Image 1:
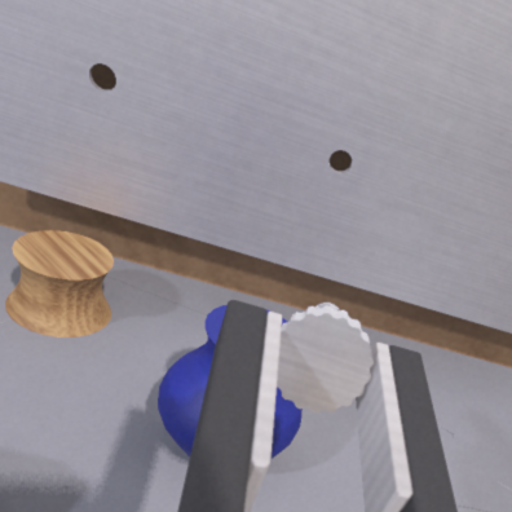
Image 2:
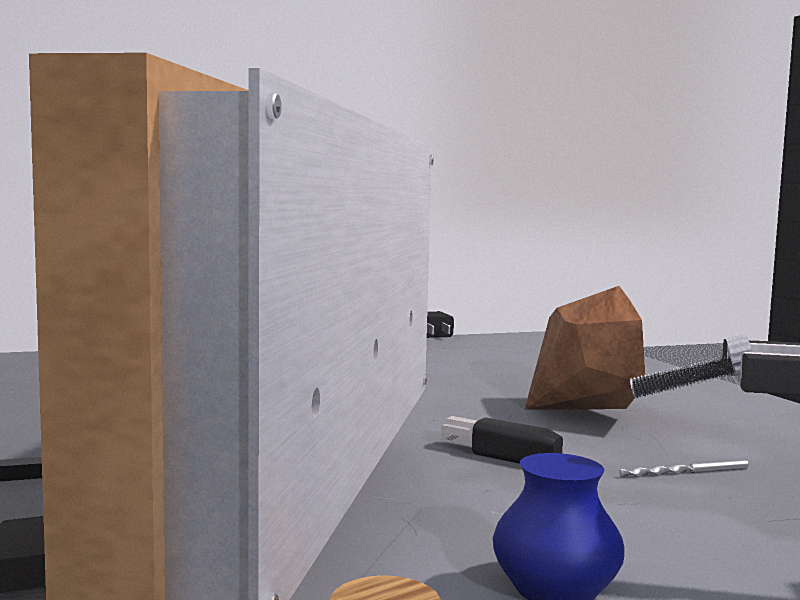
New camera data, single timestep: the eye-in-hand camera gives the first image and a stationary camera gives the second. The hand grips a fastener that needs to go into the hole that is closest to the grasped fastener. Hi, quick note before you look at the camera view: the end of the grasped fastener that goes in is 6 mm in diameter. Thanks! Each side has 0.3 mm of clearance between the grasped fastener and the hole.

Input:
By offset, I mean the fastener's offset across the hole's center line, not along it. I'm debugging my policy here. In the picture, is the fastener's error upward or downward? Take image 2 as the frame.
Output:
Downward
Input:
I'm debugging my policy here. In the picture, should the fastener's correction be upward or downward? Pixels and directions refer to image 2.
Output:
Upward
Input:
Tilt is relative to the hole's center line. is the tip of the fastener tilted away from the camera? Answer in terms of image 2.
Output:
yes
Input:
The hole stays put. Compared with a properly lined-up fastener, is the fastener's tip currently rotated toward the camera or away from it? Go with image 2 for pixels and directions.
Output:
The tip is rotated 13° away from the camera.
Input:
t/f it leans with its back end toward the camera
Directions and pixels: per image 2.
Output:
true
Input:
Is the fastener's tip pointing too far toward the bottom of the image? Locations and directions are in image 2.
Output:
Yes
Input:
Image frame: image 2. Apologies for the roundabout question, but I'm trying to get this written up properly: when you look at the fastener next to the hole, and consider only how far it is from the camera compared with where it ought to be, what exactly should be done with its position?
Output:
Move it farther from the camera
